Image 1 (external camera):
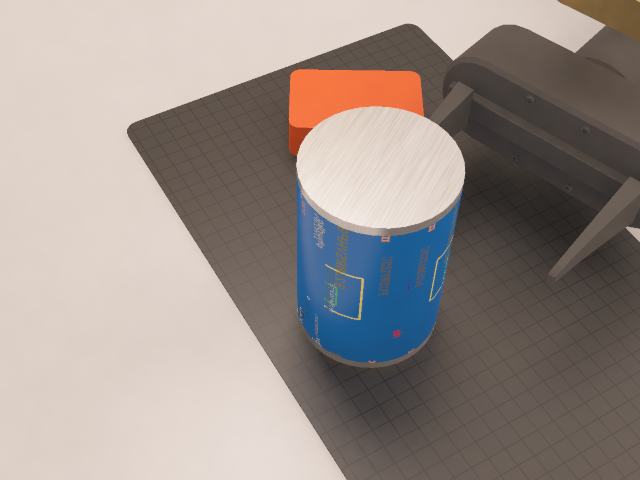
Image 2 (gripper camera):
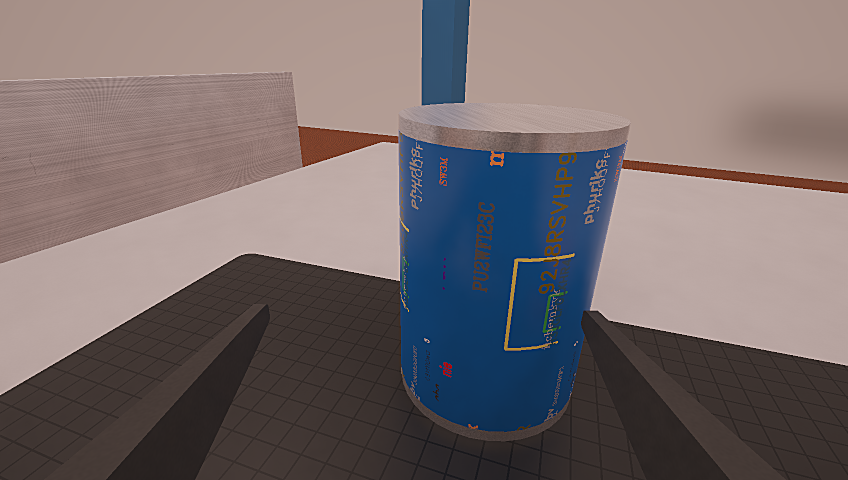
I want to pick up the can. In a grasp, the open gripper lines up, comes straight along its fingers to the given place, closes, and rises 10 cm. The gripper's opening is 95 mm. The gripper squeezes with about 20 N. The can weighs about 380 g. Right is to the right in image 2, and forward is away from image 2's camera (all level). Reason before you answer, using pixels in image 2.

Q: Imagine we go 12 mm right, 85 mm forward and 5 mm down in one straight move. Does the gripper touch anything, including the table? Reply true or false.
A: Path of the gripper's tip: (425, 313) to (449, 224)
Height above the table: 56 mm to 51 mm
After 9 mm, a finger hits the can at (577, 296).
Answer: true
